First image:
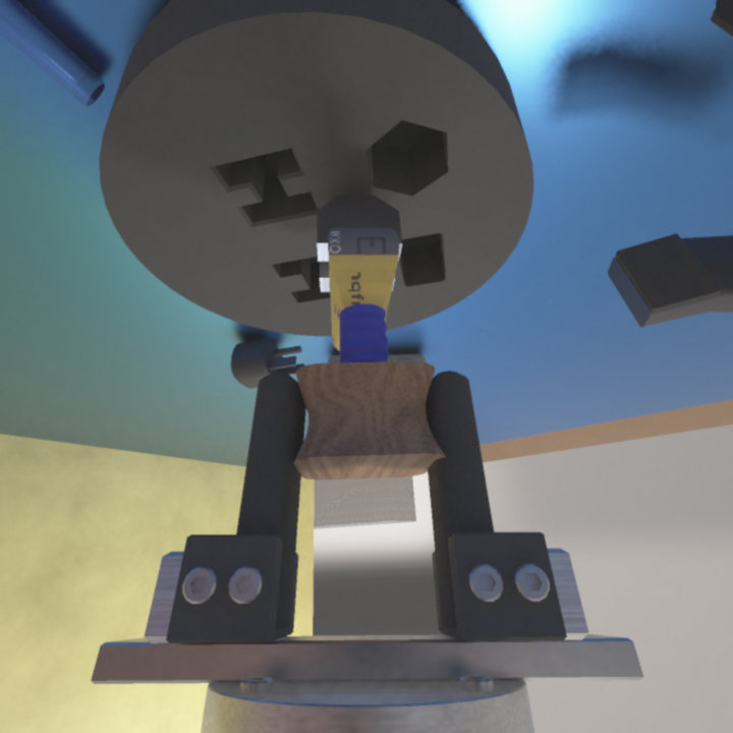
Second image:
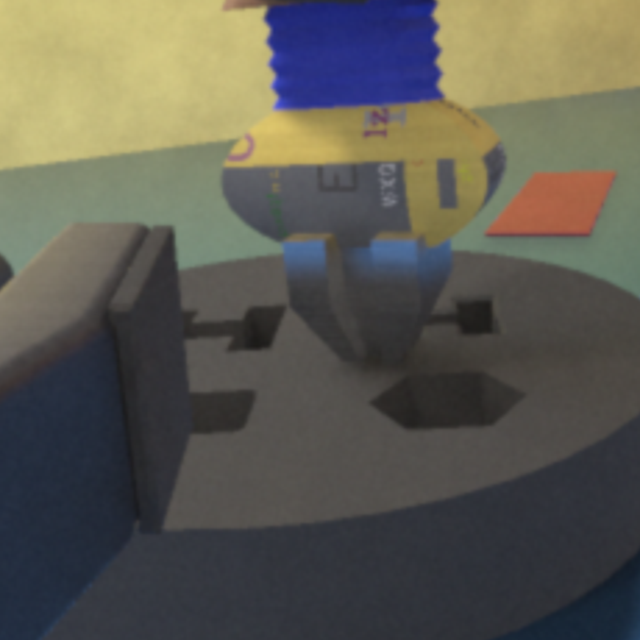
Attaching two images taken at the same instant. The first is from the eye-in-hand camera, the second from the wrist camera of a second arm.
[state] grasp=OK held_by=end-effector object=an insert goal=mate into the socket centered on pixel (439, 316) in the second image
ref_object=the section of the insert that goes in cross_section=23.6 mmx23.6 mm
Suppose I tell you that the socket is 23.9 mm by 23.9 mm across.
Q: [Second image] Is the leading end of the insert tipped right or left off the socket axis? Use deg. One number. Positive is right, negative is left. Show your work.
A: Leading end at (380, 351)
50 mm back along its center line: (355, 76)
If it were straight, that would be at (359, 76)
The difference has a component of 4.4 px left
At about 5.88 px/mm, that's 4.4 / 5.88 = 0.7 mm
Its rear end leans asin(0.7 / 50) = 1° that way, so its leading end points right
=> 1
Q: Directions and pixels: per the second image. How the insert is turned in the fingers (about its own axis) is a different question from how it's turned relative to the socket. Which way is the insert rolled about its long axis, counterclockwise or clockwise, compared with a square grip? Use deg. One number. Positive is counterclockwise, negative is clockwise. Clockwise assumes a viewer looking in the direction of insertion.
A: -3
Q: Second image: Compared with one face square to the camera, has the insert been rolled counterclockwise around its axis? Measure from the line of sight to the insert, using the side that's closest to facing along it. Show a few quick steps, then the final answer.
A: Across its leading end, its midline runs from (352, 351) to (409, 352)
Square to the camera, that would run from (350, 354) to (410, 349)
So it's rolled about 19° clockwise
=> no
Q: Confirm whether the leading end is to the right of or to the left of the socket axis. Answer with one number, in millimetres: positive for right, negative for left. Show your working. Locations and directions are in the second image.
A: Leading end at (380, 351), socket at (439, 316)
Gap along the axis ≈ 2.0 mm
Pushed straight in, it lands at (381, 362)
Its miss has a component of 60.4 px left
Scale that way ≈ 5.06 px/mm
Offset = 60.4 / 5.06 = 11.9 mm
=> -11.9
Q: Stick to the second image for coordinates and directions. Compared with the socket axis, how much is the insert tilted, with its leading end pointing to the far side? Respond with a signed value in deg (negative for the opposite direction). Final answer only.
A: 0
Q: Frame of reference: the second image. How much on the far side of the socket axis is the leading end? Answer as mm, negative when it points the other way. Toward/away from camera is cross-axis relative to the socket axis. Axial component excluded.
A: -24.7
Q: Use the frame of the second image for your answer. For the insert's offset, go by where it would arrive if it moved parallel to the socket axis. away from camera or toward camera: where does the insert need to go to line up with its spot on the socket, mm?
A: away from camera, 24.7 mm
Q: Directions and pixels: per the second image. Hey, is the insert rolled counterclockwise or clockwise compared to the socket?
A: clockwise
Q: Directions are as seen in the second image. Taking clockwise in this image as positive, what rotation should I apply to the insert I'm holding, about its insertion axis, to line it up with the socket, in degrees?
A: -16°
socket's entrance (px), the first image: (269, 191)
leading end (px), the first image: (355, 207)
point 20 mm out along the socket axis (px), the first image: (265, 241)
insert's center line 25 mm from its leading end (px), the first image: (358, 271)
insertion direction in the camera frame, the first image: [-0.04, -0.91, 0.41]
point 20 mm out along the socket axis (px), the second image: (433, 223)
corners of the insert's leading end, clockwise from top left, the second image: (361, 340), (417, 342), (401, 363), (342, 361)
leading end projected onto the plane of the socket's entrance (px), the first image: (355, 203)
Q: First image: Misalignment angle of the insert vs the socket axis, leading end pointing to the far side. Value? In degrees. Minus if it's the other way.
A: -1
